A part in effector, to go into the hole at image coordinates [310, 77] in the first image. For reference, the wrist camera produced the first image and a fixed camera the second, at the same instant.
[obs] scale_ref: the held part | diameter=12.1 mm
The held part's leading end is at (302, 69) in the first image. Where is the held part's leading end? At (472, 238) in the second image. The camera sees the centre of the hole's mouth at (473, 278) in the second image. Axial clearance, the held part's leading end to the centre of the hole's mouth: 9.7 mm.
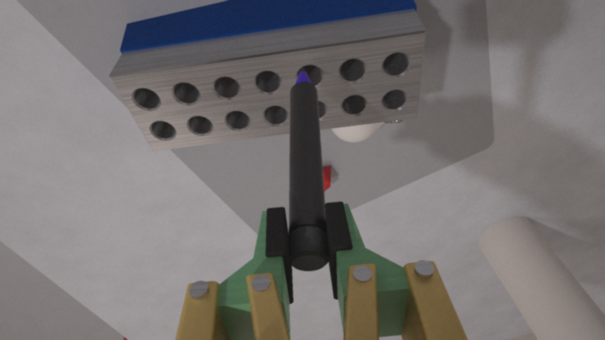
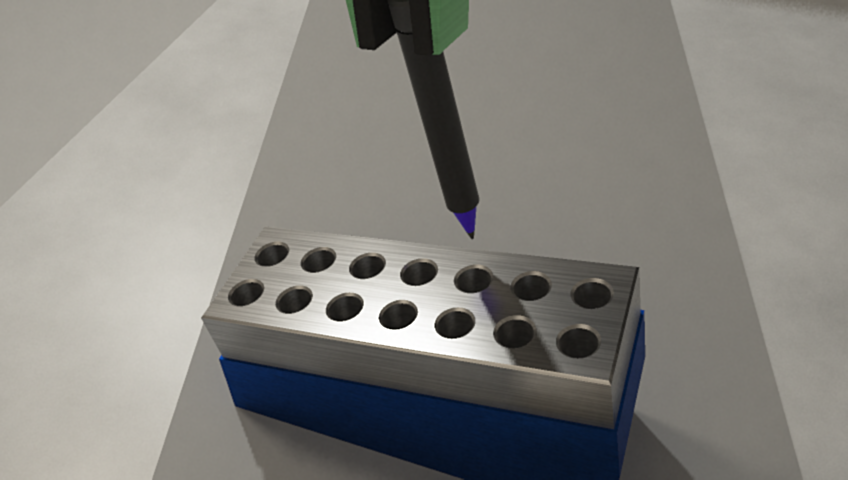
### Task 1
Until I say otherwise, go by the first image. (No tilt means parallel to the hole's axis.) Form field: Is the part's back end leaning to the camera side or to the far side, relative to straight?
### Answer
The back end leans 3° to the far side.
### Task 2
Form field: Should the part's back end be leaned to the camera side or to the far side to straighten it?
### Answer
The back end should be leaned 3° to the camera side.
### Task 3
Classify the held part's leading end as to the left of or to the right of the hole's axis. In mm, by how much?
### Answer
left, 3.2 mm
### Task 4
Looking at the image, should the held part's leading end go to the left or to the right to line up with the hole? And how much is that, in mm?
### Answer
right, 3.2 mm
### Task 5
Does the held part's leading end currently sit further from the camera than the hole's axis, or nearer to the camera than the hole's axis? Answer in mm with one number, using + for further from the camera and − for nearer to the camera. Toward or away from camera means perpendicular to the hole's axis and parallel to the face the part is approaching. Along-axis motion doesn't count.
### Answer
-10.9
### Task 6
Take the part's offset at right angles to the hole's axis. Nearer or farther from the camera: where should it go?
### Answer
farther
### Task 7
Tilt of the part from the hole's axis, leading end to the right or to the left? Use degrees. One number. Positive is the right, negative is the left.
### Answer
1
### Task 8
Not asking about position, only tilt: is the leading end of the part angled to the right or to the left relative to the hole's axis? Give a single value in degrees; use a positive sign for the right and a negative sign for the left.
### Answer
1
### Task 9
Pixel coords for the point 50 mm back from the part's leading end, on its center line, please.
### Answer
(305, 144)
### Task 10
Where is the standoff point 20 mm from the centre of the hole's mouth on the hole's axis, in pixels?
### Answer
(311, 100)
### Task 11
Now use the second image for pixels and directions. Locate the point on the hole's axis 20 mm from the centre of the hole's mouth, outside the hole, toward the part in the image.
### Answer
(464, 239)
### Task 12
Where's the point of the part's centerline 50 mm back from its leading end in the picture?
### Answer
(443, 131)
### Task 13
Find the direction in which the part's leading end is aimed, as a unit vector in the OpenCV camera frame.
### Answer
[0.23, 0.70, 0.68]
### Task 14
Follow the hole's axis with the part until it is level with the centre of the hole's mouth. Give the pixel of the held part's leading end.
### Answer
(476, 257)
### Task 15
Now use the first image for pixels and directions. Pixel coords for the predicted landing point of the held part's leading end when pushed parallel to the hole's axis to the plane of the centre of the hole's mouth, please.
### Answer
(302, 58)
